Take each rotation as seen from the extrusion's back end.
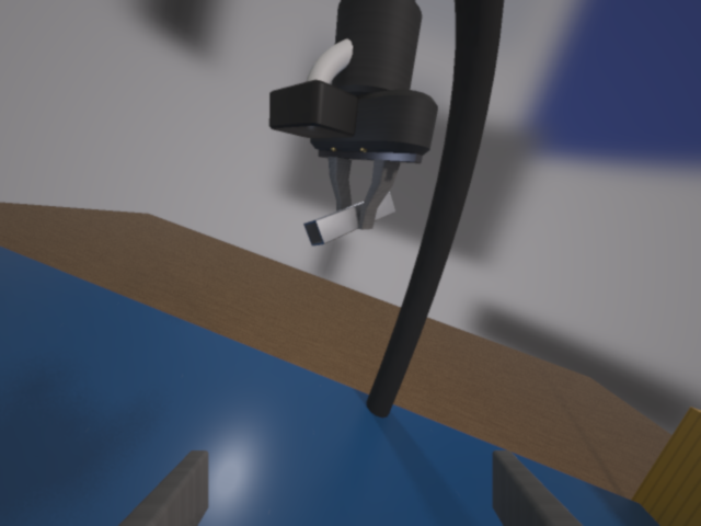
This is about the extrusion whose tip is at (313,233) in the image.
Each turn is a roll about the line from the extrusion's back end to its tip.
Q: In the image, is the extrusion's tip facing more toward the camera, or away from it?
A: toward
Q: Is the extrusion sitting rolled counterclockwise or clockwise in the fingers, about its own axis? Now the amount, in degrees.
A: 20.9° clockwise
